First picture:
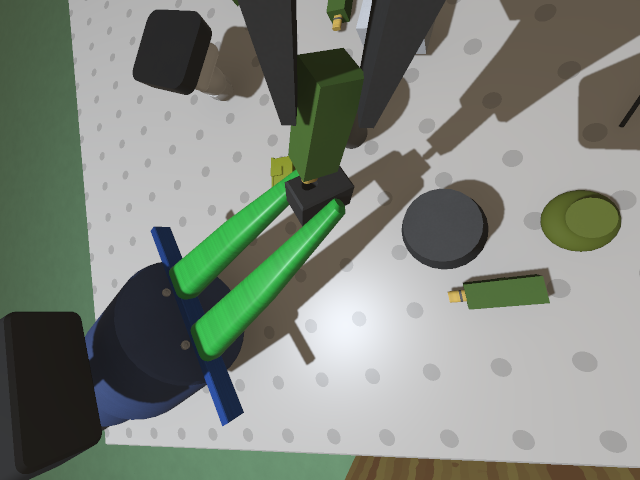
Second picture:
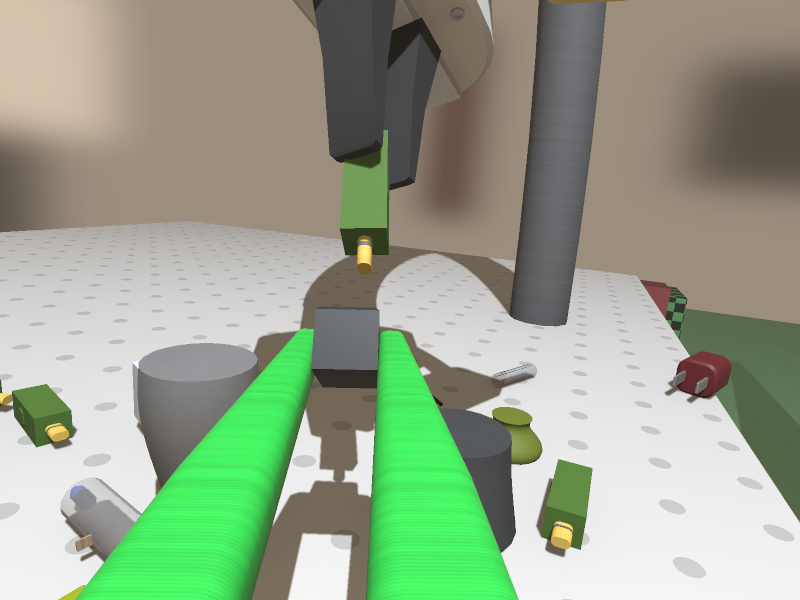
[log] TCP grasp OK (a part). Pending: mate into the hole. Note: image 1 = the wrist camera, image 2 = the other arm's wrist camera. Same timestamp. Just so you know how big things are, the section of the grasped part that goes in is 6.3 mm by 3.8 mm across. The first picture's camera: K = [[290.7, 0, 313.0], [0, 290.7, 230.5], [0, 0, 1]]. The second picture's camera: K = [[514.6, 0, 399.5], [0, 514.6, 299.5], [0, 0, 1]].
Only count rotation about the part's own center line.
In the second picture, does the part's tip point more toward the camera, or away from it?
toward

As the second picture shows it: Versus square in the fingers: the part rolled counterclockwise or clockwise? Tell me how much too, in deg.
27° clockwise

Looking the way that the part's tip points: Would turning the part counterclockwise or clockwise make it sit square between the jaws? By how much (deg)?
27° clockwise

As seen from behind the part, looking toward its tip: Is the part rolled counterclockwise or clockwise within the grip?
counterclockwise
